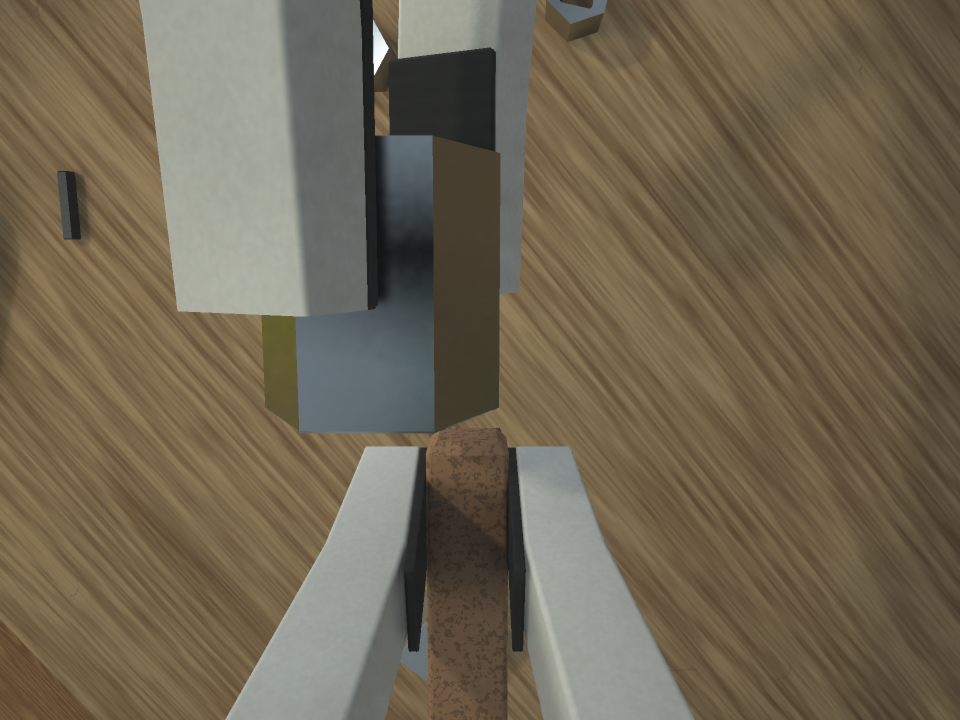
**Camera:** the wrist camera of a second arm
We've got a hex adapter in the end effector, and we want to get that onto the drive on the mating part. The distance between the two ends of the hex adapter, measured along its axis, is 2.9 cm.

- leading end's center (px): (382, 410)
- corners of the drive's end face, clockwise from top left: (436, 427), (499, 427), (501, 442), (432, 442)
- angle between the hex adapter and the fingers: 0°
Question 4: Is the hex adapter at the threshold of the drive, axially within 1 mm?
no
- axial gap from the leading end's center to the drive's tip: 10.3 mm
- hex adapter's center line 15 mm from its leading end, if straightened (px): (379, 280)
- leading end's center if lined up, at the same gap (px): (467, 370)
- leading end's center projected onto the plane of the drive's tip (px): (383, 495)
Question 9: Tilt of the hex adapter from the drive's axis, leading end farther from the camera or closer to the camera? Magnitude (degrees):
0°
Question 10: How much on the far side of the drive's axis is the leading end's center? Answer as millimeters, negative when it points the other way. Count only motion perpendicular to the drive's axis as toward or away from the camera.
-30.0
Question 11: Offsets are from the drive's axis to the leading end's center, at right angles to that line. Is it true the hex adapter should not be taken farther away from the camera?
No
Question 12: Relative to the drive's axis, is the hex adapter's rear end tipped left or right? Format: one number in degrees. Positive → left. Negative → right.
0
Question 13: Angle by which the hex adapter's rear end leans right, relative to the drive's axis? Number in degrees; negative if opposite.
0
